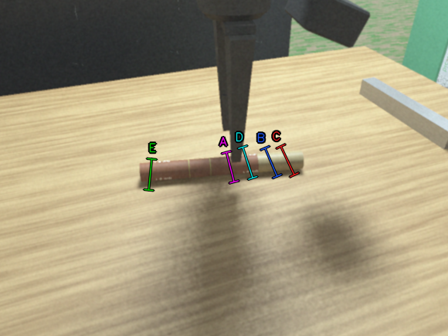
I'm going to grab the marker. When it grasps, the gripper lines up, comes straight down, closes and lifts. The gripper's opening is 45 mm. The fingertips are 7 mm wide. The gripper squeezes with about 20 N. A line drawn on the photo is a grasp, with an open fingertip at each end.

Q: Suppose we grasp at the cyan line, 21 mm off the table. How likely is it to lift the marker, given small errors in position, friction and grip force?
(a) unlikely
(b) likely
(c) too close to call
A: a
